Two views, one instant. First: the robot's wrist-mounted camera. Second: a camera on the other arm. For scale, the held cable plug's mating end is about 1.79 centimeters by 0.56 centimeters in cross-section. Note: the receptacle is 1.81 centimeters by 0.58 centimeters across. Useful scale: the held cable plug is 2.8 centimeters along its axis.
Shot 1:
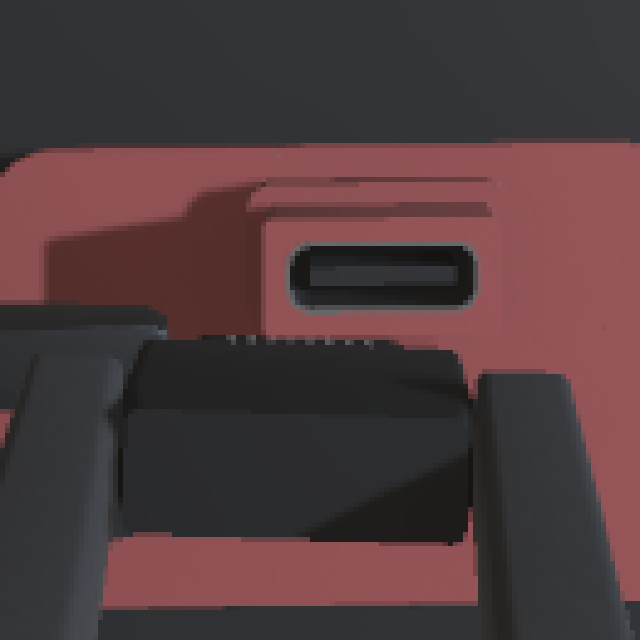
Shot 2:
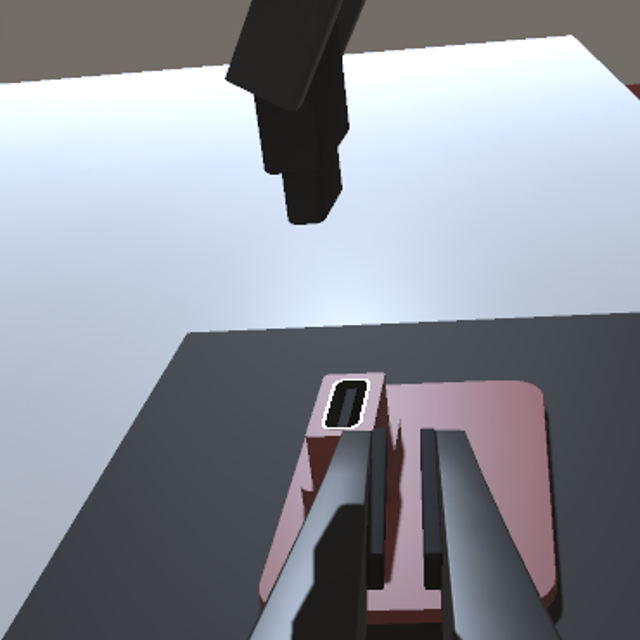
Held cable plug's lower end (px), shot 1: (299,373)
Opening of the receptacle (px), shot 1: (383,276)
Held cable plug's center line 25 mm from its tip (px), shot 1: (295,462)
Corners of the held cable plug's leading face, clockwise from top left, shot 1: (188,332), (411,340), (409,414), (185,406)
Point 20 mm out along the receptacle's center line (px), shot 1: (390,320)
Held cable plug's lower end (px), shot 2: (316,206)
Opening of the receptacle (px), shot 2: (346,403)
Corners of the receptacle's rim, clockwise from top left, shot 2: (336,380), (368,379), (357,427), (323,428)
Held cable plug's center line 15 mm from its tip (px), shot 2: (304,106)
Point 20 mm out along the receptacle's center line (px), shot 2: (333,295)
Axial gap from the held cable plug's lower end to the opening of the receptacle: 37.6 mm
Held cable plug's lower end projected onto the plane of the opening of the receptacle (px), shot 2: (343,424)
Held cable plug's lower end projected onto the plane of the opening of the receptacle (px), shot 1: (302,281)
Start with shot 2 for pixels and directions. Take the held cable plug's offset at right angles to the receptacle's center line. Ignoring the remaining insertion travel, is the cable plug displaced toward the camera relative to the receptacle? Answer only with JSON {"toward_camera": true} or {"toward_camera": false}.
{"toward_camera": true}
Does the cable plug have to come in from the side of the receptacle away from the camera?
No
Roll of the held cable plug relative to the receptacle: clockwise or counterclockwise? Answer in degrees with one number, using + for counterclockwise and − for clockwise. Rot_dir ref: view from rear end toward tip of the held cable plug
-3
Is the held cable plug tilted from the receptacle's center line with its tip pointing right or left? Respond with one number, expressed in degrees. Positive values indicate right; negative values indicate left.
0
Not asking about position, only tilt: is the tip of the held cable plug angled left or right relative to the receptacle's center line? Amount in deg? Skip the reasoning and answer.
0°
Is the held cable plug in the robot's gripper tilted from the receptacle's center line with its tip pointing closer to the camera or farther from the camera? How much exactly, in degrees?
0°
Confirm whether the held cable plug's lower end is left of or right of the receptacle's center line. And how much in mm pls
Left, 1.0 mm
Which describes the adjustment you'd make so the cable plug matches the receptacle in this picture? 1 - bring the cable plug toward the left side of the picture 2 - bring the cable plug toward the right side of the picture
2
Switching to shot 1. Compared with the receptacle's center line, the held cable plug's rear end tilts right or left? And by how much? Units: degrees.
0°
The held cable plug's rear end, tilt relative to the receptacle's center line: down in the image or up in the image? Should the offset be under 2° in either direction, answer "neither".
neither
